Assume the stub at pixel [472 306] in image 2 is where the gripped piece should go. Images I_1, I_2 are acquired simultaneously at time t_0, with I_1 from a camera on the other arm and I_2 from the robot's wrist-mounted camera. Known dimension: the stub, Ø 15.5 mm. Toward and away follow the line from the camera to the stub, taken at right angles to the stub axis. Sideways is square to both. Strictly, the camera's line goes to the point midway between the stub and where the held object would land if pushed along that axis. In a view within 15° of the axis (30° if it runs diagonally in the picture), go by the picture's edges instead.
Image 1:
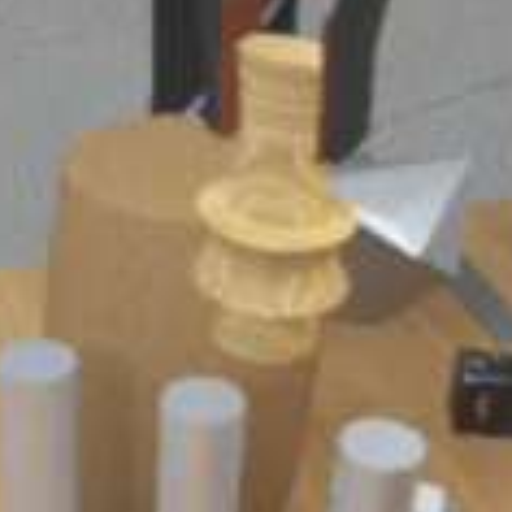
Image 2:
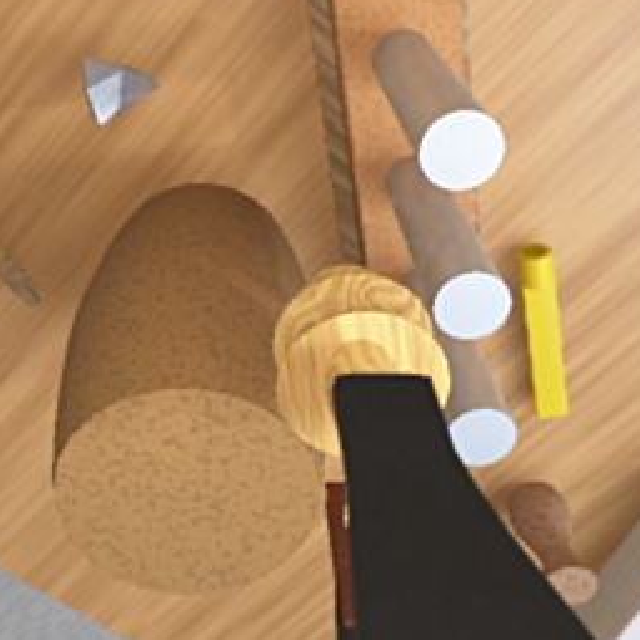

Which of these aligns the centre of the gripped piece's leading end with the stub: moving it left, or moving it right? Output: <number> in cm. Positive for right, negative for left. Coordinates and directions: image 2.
2.4
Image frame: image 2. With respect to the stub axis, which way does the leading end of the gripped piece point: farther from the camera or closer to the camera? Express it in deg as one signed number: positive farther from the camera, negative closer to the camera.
1.6
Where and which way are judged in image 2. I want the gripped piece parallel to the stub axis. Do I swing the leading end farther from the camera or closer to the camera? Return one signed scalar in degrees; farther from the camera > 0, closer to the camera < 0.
-1.6
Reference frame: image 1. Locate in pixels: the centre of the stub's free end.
(203, 399)
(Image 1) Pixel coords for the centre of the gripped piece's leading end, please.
(264, 335)
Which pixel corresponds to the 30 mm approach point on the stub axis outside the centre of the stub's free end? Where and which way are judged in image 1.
(211, 256)
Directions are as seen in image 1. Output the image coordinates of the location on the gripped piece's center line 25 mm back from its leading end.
(275, 223)
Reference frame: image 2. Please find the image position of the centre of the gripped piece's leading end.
(345, 309)
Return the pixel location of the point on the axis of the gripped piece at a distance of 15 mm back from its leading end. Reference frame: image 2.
(354, 349)
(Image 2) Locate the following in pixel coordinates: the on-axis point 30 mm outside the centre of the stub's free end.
(514, 395)
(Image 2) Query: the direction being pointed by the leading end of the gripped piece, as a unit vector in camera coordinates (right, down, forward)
[0.00, -0.42, 0.91]
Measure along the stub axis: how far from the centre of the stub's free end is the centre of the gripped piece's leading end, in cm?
0.0 cm
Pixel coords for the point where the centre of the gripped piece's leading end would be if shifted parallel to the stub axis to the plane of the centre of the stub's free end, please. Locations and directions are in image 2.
(345, 308)
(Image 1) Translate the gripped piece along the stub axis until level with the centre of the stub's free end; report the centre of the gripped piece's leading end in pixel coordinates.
(263, 336)
